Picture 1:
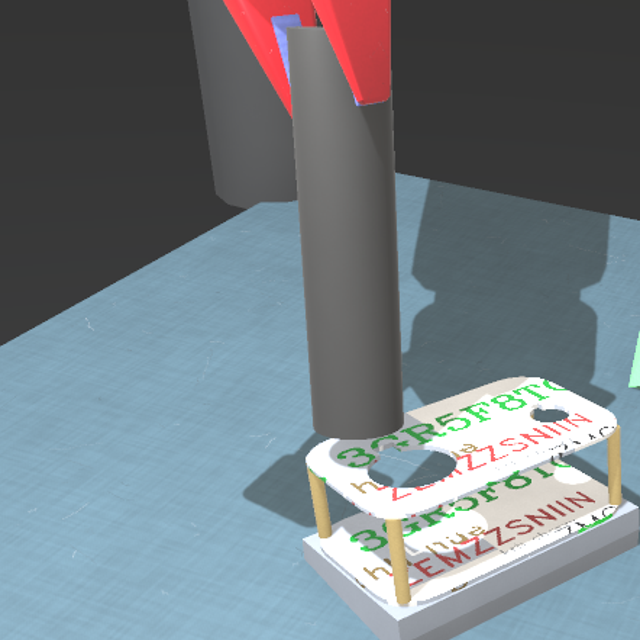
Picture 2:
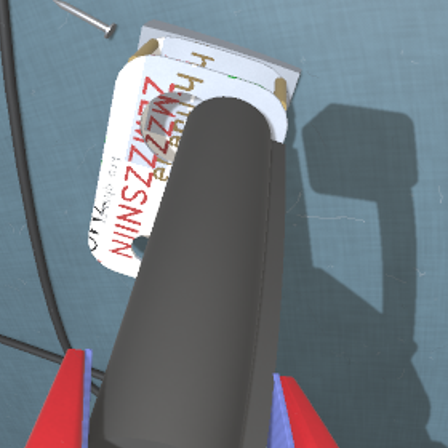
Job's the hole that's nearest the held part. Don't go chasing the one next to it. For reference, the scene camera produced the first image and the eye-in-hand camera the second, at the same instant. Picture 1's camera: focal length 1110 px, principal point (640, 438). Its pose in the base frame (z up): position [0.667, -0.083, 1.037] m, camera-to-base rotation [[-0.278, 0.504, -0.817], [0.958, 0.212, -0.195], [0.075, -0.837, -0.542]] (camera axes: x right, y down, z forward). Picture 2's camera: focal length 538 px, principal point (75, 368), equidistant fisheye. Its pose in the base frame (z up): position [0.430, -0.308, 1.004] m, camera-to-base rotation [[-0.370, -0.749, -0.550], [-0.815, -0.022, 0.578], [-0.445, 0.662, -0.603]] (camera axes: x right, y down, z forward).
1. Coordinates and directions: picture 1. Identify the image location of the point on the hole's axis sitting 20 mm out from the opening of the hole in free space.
(406, 413)

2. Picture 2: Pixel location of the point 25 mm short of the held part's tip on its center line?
(220, 173)

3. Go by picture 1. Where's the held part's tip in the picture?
(358, 424)

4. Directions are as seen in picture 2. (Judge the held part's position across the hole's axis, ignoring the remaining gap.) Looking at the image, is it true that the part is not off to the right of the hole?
No

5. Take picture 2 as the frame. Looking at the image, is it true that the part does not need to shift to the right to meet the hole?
Yes

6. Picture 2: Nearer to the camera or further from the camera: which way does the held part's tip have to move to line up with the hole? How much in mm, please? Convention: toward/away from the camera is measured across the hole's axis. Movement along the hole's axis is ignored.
10 mm further

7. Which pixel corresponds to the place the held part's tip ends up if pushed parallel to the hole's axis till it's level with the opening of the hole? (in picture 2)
(230, 123)

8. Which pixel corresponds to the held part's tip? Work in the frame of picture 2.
(227, 135)

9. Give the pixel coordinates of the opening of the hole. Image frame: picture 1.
(412, 465)

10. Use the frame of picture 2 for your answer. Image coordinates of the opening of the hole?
(179, 129)

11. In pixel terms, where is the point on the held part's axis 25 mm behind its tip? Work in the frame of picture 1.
(355, 354)

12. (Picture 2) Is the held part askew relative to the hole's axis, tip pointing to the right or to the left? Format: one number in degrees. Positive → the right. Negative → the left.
-3

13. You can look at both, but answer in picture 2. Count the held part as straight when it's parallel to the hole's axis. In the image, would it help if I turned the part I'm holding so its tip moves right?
Yes

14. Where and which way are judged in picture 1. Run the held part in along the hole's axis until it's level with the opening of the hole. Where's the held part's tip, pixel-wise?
(363, 456)

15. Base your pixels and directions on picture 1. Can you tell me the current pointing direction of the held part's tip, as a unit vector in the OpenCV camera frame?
[-0.04, 0.93, 0.36]

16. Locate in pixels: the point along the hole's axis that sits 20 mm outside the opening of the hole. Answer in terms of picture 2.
(169, 149)

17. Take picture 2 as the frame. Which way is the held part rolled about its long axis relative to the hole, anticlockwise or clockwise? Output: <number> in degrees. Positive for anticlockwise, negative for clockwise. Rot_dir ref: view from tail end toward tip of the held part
0

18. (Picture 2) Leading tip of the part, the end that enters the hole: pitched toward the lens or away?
Toward the lens

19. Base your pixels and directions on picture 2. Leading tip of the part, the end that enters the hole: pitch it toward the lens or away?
Away

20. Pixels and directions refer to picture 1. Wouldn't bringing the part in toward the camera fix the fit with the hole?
Yes

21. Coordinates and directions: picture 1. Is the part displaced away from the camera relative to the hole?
Yes
